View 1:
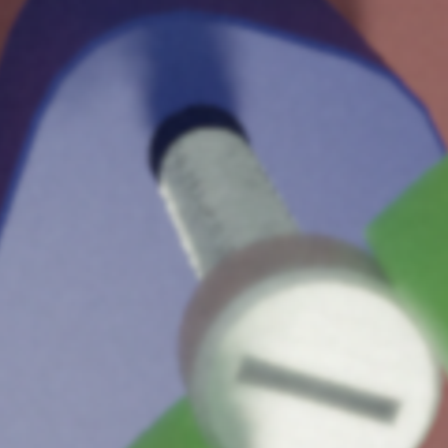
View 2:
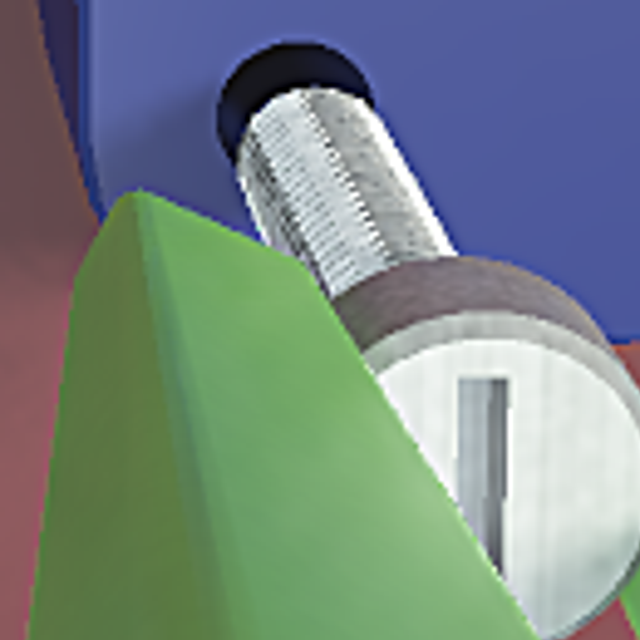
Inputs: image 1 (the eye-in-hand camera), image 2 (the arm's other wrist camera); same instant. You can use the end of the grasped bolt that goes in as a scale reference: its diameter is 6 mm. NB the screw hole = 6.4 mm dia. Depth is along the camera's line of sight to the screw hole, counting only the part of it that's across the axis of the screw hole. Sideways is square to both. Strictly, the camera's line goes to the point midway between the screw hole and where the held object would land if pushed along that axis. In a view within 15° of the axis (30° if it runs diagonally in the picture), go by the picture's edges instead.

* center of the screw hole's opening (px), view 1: (199, 153)
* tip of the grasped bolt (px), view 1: (209, 174)
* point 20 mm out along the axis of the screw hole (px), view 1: (261, 273)
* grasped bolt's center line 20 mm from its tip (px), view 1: (274, 302)
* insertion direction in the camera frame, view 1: [0.00, -0.22, 0.97]
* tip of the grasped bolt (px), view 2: (311, 155)
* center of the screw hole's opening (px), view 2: (295, 116)
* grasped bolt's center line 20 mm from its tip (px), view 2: (411, 358)
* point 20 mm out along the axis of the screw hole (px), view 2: (390, 303)
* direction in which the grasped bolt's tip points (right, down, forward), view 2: [0.00, -0.23, 0.97]
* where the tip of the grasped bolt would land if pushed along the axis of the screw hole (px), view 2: (293, 120)
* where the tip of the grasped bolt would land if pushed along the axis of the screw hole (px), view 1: (197, 151)
